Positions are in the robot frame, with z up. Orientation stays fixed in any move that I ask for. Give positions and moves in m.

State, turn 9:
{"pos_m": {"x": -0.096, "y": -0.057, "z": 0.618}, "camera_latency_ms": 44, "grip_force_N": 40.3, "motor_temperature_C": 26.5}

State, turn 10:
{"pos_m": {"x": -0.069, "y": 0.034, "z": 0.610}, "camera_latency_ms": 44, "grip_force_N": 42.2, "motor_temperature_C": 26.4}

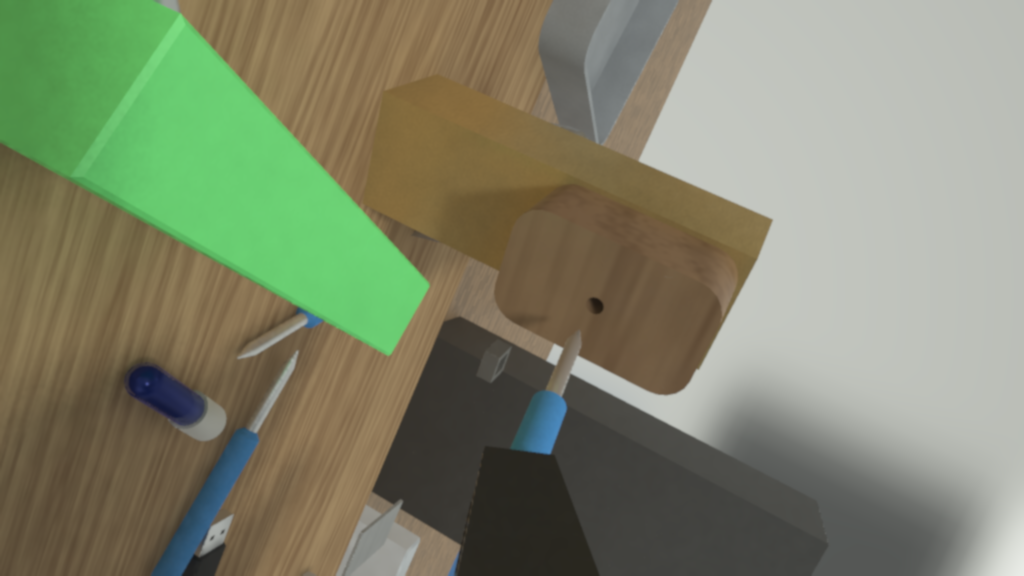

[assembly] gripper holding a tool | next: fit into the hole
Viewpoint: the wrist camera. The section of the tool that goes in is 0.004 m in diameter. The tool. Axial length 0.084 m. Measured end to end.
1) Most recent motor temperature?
26.4 C

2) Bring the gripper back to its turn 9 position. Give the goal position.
{"x": -0.096, "y": -0.057, "z": 0.618}
